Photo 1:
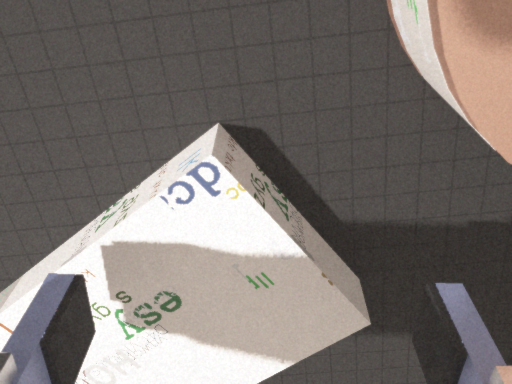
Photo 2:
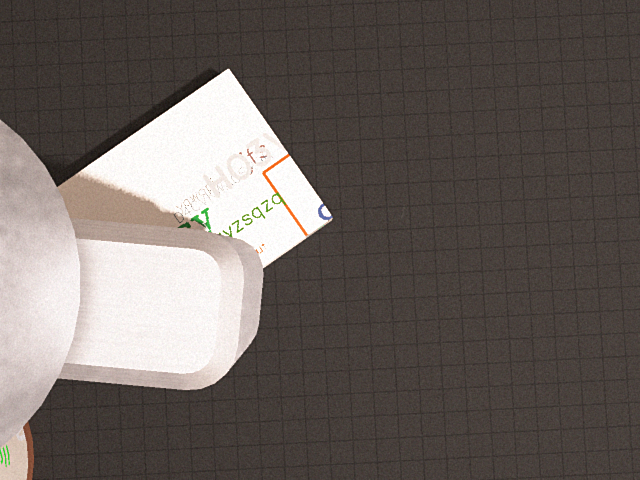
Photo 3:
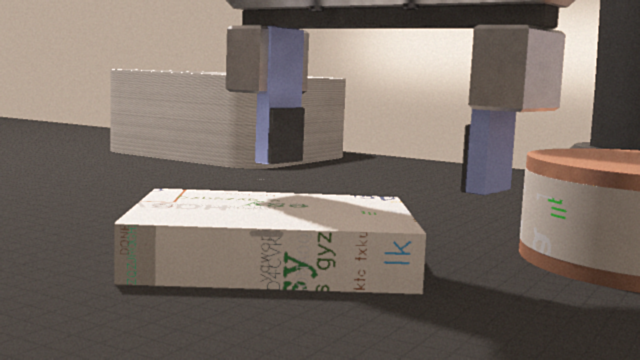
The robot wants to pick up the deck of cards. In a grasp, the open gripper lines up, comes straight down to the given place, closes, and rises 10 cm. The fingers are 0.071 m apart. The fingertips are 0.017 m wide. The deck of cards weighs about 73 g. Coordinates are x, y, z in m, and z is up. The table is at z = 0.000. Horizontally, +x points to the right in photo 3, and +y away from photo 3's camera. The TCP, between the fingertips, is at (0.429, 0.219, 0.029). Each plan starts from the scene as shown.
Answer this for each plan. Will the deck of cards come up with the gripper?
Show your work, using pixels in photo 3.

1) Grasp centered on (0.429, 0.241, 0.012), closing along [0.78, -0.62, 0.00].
Open fingertips: (286, 201) and (454, 231)
Their height above the table: 0.012 m
Way in: clear.
The fingers overlap it by 0.005 m from their tips.
They meet a corner or a slope.
That's too steep for friction to hold.
Answer: No.

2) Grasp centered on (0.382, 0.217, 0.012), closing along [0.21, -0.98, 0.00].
Open fingertips: (212, 203) and (231, 249)
Their height above the table: 0.012 m
Way in: clear.
The fingers overlap it by 0.006 m from their tips.
Width at the pads: 0.064 m
Once gripped, the pads press on it about 10° from head-on.
Weight: about 73 g
Center of mass: (273, 235), 0.017 m horizontally from the middle of where it's gripped
The pads can hold that.
Answer: Yes.

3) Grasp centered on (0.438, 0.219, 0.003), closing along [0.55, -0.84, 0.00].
Open fingertips: (331, 234) and (472, 284)
Their height above the table: 0.003 m
Way in: a finger hits the deck of cards at (313, 197).
Answer: No.

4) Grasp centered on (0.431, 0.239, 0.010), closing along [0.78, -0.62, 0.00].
Open fingertips: (292, 206) and (462, 238)
Their height above the table: 0.010 m
Way in: clear.
The fingers overlap it by 0.007 m from their tips.
They meet a corner or a slope.
That's too steep for friction to hold.
Answer: No.

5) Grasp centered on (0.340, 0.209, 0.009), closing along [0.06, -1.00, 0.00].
Open fingertips: (104, 211) and (47, 261)
Their height above the table: 0.009 m
Way in: clear.
Between the pads: nothing. They close 0.007 m to the side of it.
Answer: No.

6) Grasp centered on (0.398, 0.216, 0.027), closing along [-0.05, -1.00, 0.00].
Open fingertips: (256, 196) and (283, 164)
Their height above the table: 0.027 m
Way in: clear.
Between the pads: nothing. They close 0.010 m short of it.
Answer: No.
